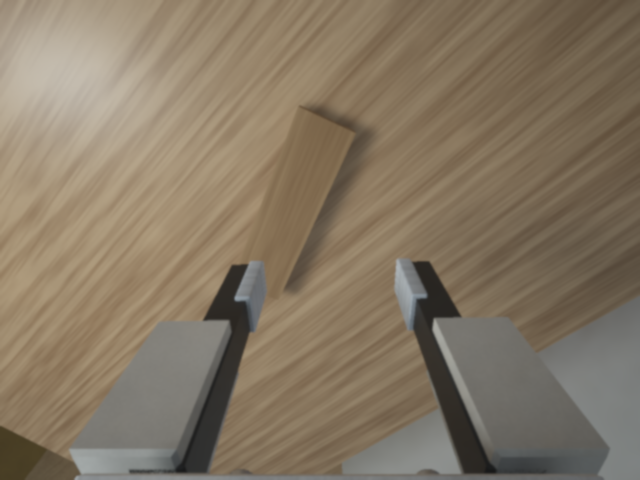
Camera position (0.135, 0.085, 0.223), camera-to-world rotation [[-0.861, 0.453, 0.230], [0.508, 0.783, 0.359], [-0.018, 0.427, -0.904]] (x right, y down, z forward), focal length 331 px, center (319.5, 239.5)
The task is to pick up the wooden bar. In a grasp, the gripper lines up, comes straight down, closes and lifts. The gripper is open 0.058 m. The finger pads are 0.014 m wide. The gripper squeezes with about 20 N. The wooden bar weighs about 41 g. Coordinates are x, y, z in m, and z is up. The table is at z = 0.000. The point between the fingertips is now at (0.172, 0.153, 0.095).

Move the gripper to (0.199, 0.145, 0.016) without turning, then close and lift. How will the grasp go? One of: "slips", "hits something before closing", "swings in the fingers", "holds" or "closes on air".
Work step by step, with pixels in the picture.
Open fingertips: (246, 223) and (332, 221)
Their height above the table: 0.016 m
Way in: clear.
Between the pads: nothing. They close 0.002 m short of it.
Answer: closes on air
